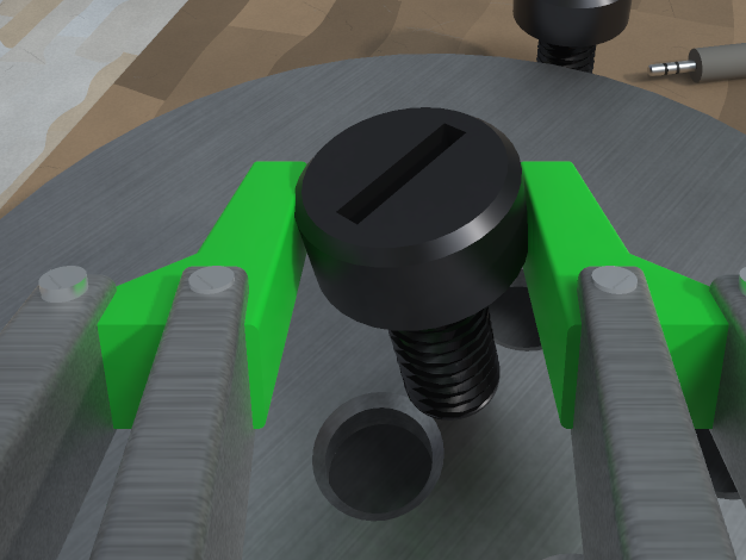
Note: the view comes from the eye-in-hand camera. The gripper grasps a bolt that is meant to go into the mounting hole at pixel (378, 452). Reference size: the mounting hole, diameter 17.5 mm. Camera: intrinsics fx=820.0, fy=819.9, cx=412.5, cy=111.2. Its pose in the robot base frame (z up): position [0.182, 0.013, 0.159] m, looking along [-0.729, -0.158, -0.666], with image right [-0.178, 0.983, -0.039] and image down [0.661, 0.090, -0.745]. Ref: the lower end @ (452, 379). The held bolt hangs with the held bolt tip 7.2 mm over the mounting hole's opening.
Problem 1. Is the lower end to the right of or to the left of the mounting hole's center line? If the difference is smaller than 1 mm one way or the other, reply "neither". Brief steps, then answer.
Lower end at (452, 379), mounting hole at (378, 452)
Gap along the axis ≈ 7.2 mm
Pushed straight in, it lands at (453, 402)
Its miss has a component of 78.5 px right
Scale that way ≈ 6.07 px/mm
Offset = 78.5 / 6.07 = 12.9 mm
So: Right

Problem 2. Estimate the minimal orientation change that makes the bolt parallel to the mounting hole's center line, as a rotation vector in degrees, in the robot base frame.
[-8, 4, 0]

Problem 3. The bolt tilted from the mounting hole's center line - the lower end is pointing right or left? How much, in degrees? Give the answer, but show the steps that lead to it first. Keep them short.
Lower end at (452, 379)
30 mm back along its center line: (422, 251)
If it were straight, that would be at (451, 264)
The difference has a component of 26.8 px left
At about 7.16 px/mm, that's 26.8 / 7.16 = 3.7 mm
Its rear end leans asin(3.7 / 30) = 7° that way, so its lower end points right
So: Right, 7°

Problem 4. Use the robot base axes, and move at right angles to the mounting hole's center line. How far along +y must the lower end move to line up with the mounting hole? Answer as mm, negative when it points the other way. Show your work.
Move right ≈ -12.9 mm, along [-0.24, 0.97, 0.00]
Move to the far side ≈ -7.7 mm, along [-0.97, -0.24, 0.00]
y: -12.9 × 0.97 + -7.7 × -0.24 = -10.7 mm
So: -10.7

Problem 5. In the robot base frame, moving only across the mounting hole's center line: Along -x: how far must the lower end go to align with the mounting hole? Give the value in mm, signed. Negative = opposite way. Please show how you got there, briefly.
Move right ≈ -12.9 mm, along [-0.24, 0.97, 0.00]
Move to the far side ≈ -7.7 mm, along [-0.97, -0.24, 0.00]
x: -12.9 × -0.24 + -7.7 × -0.97 = 10.6 mm
So: -10.6

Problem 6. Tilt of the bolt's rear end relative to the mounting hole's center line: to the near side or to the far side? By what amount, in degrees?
Far side, 6°

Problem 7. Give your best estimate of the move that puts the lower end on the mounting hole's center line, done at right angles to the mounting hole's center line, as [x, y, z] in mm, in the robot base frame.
[10.6, -10.7, 0.0]

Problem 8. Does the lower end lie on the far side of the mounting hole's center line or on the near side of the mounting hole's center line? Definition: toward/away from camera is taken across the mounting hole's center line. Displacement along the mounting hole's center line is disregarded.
Far side

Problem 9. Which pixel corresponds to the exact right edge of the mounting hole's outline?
(432, 448)

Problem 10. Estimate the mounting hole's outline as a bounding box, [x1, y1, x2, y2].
[324, 402, 432, 508]

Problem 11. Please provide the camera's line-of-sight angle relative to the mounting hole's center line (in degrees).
26°

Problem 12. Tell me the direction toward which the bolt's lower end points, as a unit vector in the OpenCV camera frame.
[0.17, 0.79, 0.59]

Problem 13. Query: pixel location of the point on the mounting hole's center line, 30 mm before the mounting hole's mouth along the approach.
(363, 349)
